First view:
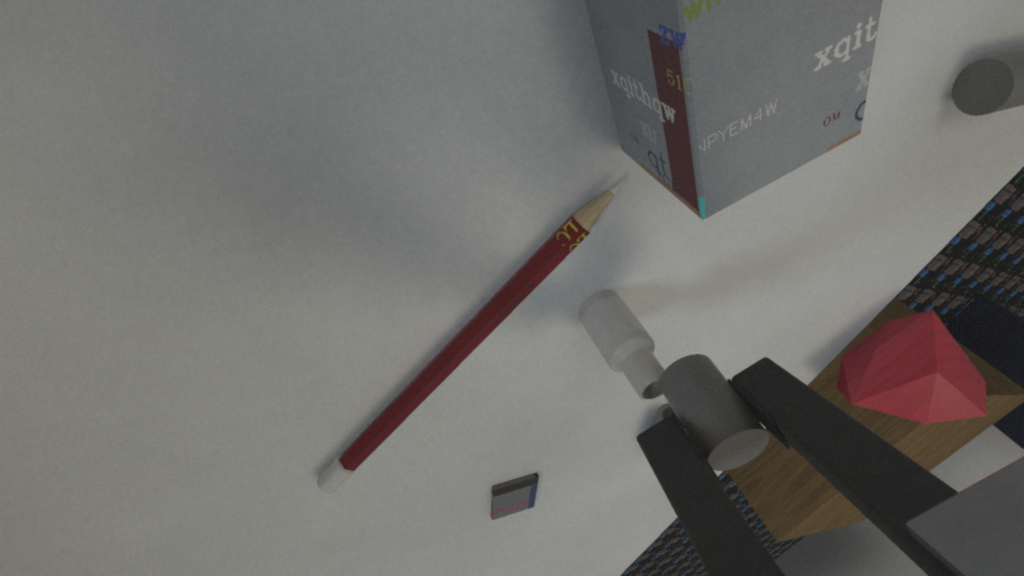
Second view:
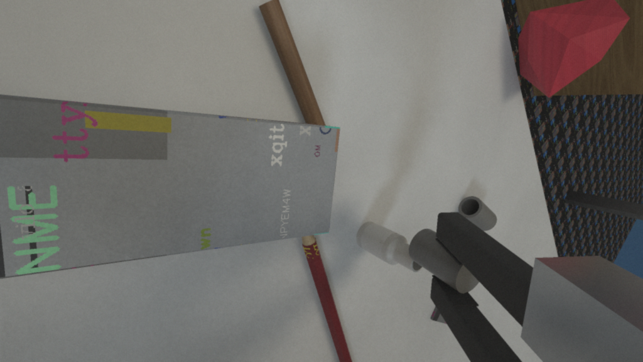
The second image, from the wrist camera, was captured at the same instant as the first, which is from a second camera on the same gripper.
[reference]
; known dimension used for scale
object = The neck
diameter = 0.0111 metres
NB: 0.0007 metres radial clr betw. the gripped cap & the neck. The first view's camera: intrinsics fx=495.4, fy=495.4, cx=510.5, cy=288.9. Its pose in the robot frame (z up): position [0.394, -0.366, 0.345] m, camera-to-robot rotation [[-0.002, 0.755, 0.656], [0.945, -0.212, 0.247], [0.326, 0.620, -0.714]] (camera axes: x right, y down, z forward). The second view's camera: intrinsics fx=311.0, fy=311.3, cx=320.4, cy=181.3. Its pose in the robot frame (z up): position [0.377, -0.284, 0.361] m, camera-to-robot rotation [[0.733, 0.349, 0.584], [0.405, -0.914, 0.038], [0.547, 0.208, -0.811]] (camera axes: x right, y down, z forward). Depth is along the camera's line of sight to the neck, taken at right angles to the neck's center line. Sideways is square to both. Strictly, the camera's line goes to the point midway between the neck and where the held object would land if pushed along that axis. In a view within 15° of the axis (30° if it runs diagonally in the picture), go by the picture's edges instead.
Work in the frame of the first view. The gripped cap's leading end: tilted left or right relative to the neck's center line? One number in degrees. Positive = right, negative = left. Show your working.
Leading end at (685, 374)
20 mm back along its center line: (723, 428)
If it were straight, that would be at (728, 429)
The difference has a component of 3.6 px left
At about 3.82 px/mm, that's 3.6 / 3.82 = 0.9 mm
Its tail end leans asin(0.9 / 20) = 3° that way, so its leading end points right
So: 3
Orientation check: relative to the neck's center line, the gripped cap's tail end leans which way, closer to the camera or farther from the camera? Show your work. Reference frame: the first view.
If it were straight, the gripped cap would be seen about 63° from end-on
It's seen about 57° from end-on
Its tail end leans 63 - 57 = 6° closer to the camera, so its leading end points farther from the camera
So: Closer
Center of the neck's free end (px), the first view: (656, 389)
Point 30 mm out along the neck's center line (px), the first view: (718, 478)
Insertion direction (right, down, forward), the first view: [-0.33, -0.62, 0.71]
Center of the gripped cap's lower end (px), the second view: (421, 244)
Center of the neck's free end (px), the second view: (419, 261)
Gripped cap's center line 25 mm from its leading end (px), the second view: (466, 272)
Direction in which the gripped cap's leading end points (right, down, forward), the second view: [-0.46, -0.27, 0.85]
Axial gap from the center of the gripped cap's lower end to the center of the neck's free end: 1.1 mm
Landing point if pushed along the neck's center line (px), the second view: (420, 244)
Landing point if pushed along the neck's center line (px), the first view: (683, 371)
